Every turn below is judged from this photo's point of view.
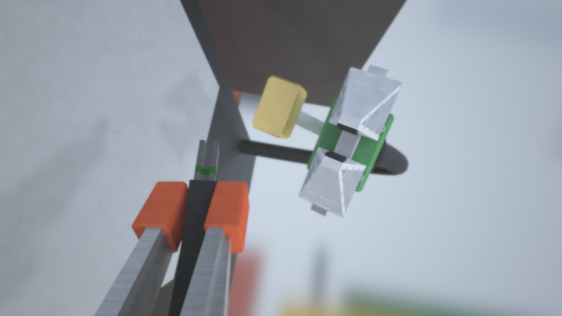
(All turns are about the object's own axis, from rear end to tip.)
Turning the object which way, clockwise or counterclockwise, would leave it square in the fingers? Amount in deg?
Counterclockwise, 13°
